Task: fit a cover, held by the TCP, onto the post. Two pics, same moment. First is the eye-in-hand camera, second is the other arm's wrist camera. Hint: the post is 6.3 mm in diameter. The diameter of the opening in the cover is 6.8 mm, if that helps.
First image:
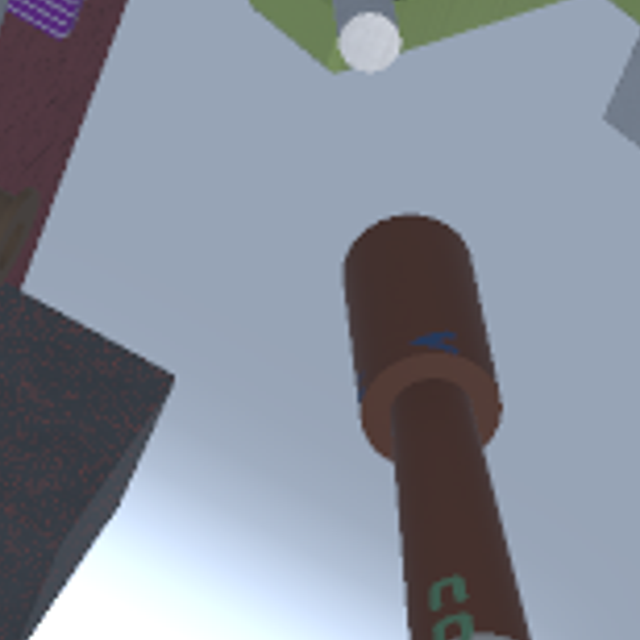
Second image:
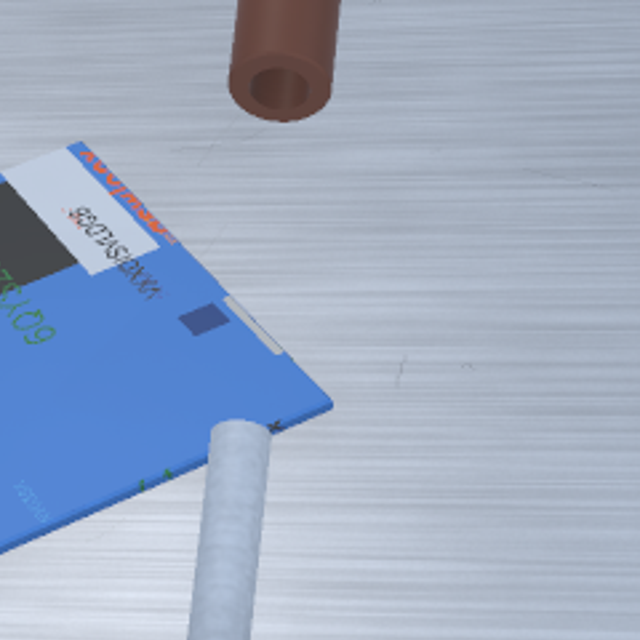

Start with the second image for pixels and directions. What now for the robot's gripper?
It's lined up and straight, so guide it straight on.
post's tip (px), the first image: (369, 42)
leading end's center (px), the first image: (407, 271)
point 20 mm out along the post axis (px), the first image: (386, 140)
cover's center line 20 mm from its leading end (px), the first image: (430, 404)
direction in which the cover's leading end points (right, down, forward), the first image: [-0.13, -0.72, 0.68]
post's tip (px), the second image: (241, 435)
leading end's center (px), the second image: (279, 89)
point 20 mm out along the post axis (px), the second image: (260, 268)
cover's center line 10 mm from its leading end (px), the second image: (287, 14)
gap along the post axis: 42.9 mm
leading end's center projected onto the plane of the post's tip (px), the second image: (241, 435)
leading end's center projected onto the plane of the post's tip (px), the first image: (369, 43)
